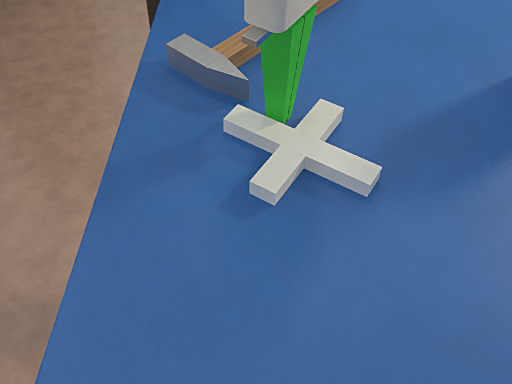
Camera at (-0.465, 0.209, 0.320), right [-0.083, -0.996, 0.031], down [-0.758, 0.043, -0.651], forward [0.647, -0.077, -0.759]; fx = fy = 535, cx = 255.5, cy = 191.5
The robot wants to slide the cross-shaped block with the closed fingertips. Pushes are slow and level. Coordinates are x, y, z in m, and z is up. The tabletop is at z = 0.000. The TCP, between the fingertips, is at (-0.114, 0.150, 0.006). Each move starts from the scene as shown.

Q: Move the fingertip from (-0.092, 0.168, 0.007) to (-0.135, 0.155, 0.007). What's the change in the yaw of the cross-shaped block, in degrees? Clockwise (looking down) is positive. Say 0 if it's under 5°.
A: -13

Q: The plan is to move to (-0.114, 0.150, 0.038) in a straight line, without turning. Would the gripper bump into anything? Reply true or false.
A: false

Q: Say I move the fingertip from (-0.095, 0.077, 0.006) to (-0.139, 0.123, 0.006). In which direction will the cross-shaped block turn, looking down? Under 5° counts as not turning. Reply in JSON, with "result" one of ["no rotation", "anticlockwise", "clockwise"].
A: {"result": "no rotation"}

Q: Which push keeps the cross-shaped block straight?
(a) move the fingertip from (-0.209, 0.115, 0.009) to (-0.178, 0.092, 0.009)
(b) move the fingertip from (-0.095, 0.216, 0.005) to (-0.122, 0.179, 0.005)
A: (b)

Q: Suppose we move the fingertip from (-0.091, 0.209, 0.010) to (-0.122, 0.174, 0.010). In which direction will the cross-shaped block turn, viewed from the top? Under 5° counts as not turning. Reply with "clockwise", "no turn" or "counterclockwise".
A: no turn

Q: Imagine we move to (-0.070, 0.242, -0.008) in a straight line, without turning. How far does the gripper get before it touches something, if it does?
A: About 0.019 m

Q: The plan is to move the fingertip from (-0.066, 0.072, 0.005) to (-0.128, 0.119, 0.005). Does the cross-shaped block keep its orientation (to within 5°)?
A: Yes

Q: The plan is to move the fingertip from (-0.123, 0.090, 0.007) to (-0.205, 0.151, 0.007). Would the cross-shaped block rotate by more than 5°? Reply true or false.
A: true

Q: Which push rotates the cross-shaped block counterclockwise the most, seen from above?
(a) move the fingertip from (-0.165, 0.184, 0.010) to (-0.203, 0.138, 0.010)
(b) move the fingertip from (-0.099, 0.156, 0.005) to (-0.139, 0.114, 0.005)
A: (a)

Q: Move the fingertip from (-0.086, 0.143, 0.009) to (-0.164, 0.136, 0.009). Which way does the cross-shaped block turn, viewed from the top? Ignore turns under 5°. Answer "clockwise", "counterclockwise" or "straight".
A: straight

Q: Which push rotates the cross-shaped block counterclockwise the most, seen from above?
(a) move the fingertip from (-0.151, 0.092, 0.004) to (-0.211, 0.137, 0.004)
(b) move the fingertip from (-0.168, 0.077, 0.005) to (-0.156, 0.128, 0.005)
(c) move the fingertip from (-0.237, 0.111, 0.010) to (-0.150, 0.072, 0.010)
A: (c)

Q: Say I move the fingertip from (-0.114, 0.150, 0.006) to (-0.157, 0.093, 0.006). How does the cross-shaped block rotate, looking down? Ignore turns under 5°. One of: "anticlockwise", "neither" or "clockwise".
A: clockwise

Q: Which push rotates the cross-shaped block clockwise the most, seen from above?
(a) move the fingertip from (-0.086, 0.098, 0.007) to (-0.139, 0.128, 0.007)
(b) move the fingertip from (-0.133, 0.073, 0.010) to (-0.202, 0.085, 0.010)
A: (b)
